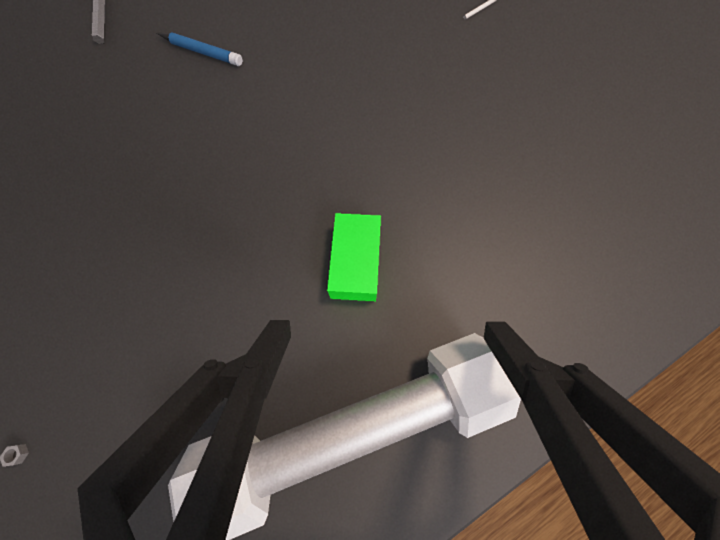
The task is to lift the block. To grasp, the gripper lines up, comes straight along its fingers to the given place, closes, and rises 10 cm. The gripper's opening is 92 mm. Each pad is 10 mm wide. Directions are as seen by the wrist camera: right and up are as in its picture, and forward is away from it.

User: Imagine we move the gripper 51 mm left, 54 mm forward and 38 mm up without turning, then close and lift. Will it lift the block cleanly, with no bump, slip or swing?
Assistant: No.

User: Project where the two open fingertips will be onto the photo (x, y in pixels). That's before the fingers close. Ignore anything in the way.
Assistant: (229, 255) and (372, 255)

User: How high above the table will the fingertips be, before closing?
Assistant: 10 mm
